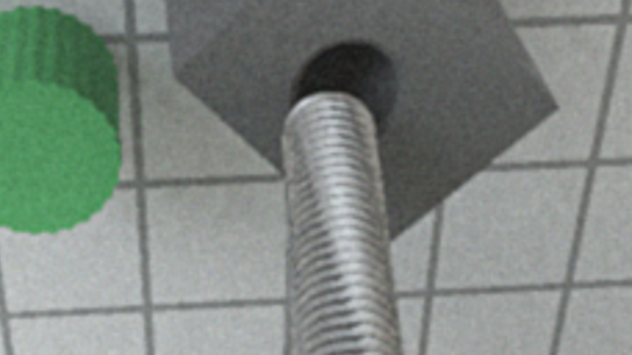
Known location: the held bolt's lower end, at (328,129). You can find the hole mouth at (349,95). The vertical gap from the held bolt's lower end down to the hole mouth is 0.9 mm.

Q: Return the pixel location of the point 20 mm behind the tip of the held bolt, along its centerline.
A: (337,229)
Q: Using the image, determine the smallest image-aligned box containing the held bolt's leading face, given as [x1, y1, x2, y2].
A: [283, 91, 373, 166]
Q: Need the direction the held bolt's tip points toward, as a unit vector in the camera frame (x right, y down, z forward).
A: [0.00, -0.74, 0.67]
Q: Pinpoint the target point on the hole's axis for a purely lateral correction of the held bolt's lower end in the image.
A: (350,98)
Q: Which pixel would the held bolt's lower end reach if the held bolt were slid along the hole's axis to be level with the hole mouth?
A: (327,126)
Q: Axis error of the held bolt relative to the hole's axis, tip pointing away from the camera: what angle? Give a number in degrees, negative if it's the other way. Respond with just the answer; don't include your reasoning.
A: -4
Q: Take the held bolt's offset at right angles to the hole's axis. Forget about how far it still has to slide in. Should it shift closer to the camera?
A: Yes
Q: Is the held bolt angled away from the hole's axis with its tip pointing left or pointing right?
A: right
